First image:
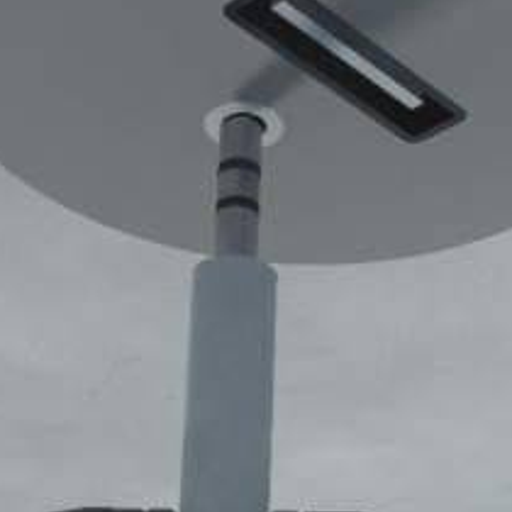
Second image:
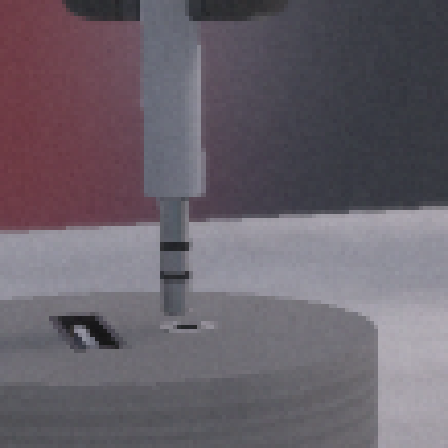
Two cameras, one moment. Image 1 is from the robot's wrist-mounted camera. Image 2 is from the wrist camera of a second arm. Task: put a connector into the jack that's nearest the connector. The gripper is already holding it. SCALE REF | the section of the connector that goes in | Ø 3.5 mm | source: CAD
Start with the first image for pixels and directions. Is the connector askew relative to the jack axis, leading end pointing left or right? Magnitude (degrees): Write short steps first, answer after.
Leading end at [241, 125]
30 mm back along its center line: [226, 464]
If it were straight, that would be at [226, 463]
The difference has a component of 0.3 px left
At about 13.33 px/mm, that's 0.3 / 13.33 = 0.0 mm
Its rear end leans asin(0.0 / 30) = 0° that way
Answer: 0 deg

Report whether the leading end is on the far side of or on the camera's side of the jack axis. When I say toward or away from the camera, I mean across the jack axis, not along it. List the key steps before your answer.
The first image: leading end at [241, 125], jack at [244, 125]
The second image: leading end at [176, 314], jack at [187, 325]
Let g be the gap along the axis, d the offset away from the first image's camera, and s the offset to the right in the first image
s ≈ -0.2 mm
In the first image it looks 0.0 mm out along the axis: 0.82 g + 0.58 d = 0.0
In the second image it looks -1.3 mm across the axis (right is positive): 0.6 d - 0.8 s = -1.3
Solving: g = 1.7 mm, d = -2.4 mm
Answer: Camera's side
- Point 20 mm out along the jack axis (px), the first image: [235, 339]
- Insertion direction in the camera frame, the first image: [0.02, -0.94, 0.34]
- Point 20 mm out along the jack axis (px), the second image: [183, 156]
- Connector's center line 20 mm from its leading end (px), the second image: [172, 143]
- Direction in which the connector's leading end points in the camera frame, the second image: [0.02, 0.99, 0.15]
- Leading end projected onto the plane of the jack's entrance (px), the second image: [177, 329]
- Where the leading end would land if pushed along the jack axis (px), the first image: [242, 107]
